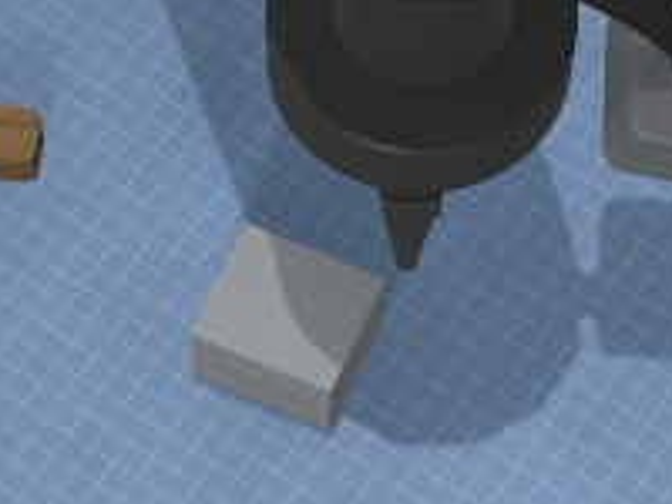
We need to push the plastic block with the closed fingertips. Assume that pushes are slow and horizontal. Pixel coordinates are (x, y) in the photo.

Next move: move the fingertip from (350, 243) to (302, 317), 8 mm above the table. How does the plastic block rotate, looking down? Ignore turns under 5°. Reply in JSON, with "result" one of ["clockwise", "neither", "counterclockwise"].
{"result": "neither"}
